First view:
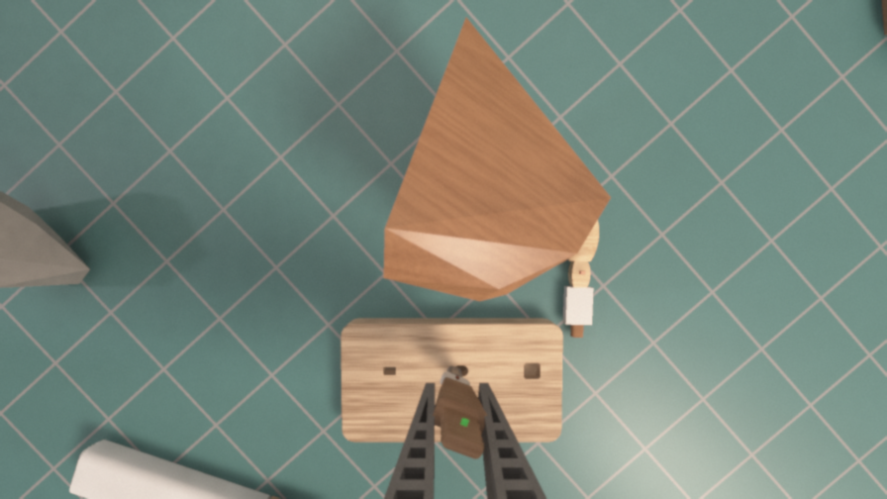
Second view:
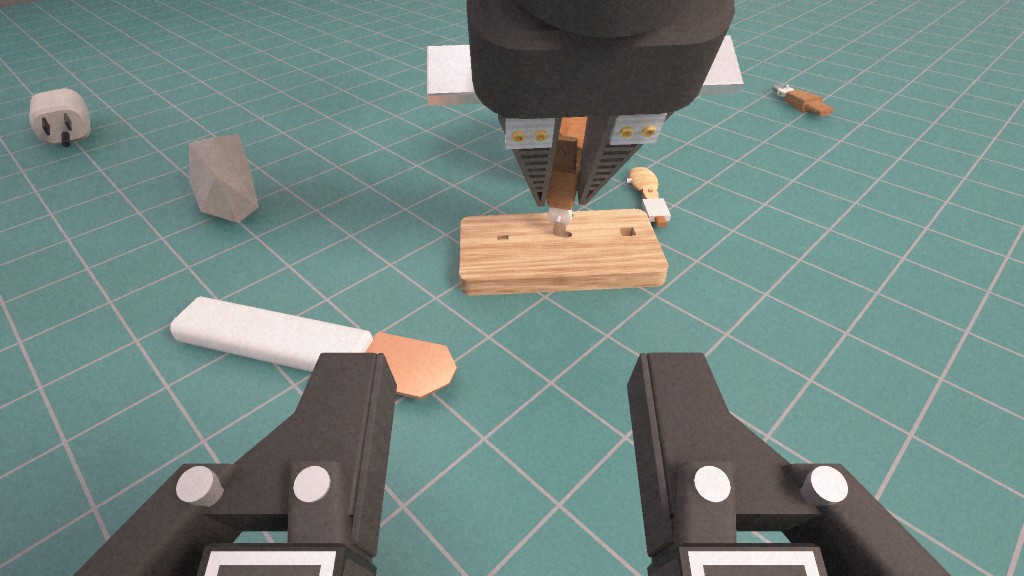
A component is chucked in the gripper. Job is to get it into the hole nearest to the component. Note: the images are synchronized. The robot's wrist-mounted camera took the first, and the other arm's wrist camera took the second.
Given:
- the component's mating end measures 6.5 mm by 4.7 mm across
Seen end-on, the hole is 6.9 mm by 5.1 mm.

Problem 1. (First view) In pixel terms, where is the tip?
(453, 371)
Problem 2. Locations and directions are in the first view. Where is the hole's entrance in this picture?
(460, 371)
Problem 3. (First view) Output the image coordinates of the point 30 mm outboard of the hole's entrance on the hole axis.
(466, 405)
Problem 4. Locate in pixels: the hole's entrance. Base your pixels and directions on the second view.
(565, 234)
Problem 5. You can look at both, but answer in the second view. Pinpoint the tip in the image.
(559, 233)
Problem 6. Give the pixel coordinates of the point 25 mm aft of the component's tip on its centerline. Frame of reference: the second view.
(561, 191)
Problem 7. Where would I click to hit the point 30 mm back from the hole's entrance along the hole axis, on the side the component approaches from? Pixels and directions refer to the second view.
(568, 183)
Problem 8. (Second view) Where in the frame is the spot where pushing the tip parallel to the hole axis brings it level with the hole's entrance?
(559, 234)
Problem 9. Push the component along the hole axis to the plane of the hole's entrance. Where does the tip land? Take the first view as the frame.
(453, 370)
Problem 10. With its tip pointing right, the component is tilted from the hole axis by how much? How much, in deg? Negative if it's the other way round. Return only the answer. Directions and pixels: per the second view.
0
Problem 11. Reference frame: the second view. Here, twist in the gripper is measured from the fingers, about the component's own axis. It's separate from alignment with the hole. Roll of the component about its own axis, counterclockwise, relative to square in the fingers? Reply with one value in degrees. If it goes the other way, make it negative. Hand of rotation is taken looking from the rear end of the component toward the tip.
-21
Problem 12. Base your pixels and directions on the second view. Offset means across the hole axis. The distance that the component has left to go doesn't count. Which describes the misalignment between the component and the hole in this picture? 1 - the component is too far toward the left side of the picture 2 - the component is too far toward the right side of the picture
1
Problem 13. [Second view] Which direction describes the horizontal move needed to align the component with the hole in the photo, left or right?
Right
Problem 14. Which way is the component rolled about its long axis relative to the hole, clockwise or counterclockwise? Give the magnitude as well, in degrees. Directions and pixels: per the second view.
21° clockwise
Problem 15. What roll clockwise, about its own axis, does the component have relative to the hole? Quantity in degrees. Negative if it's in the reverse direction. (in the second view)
21
